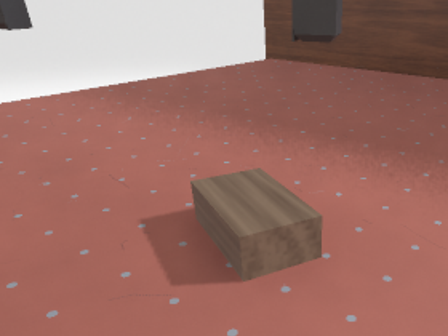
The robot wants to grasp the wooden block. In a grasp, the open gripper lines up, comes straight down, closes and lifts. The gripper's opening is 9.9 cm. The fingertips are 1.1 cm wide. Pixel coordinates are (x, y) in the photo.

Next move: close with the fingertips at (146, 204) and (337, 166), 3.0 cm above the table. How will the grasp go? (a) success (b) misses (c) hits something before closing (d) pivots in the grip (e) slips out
b
